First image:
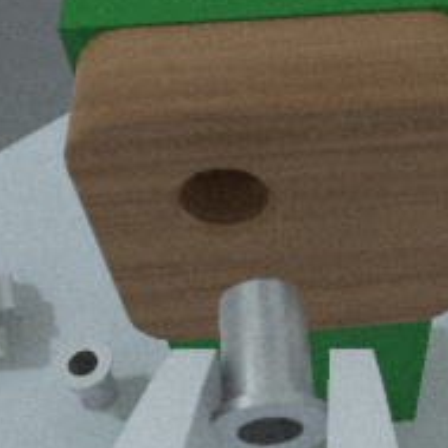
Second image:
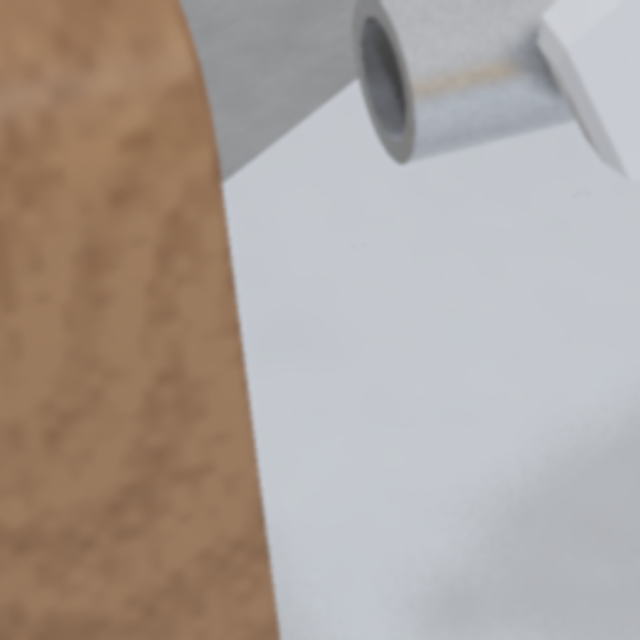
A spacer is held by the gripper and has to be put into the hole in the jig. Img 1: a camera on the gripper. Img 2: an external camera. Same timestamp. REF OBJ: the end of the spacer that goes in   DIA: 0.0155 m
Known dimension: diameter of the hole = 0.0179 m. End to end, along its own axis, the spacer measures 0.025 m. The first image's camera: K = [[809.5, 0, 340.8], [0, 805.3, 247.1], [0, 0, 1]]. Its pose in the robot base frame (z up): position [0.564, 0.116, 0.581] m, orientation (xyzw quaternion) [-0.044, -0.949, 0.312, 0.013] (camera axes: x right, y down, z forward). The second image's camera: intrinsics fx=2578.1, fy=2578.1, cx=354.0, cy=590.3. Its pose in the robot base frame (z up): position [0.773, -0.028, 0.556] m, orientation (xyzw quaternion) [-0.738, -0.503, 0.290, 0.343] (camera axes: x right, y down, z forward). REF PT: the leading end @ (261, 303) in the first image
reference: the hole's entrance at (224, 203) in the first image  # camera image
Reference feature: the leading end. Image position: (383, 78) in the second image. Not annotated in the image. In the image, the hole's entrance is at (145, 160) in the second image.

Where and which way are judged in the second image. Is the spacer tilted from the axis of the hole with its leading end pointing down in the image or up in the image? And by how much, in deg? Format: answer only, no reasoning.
1 degree down
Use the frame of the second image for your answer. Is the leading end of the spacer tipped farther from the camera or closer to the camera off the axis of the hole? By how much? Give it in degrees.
1 degree closer
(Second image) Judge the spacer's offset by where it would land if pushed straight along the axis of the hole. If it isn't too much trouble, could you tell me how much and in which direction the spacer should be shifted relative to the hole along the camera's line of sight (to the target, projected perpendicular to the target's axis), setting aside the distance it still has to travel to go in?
6.2 mm toward the camera
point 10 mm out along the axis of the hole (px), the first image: (225, 243)
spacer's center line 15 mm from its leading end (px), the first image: (266, 375)
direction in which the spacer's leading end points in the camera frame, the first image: [-0.11, -0.80, 0.59]
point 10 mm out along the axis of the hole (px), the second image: (257, 134)
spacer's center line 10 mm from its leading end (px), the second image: (487, 53)
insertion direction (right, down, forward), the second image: [-0.94, 0.26, -0.21]
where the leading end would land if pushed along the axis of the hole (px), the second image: (127, 137)
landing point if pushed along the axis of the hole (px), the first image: (257, 204)
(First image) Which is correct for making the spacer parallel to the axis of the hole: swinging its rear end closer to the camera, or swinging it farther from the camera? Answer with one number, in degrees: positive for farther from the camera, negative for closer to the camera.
0
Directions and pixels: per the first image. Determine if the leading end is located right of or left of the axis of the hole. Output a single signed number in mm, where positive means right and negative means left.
6.6
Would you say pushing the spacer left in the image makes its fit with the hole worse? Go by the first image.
No
